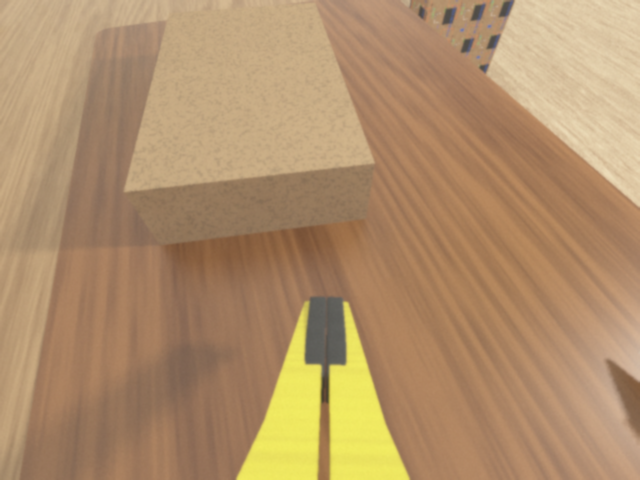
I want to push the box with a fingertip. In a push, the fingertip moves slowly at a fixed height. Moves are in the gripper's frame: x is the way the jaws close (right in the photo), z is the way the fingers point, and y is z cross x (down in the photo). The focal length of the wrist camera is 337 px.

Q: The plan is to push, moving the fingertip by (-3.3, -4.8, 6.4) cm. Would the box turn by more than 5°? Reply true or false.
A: false

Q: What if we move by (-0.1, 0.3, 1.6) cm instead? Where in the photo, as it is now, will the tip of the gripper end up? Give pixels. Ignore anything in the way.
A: (323, 294)

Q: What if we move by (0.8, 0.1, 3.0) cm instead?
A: (345, 276)

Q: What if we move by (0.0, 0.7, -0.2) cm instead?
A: (326, 327)

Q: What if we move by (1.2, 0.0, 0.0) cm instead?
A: (361, 307)
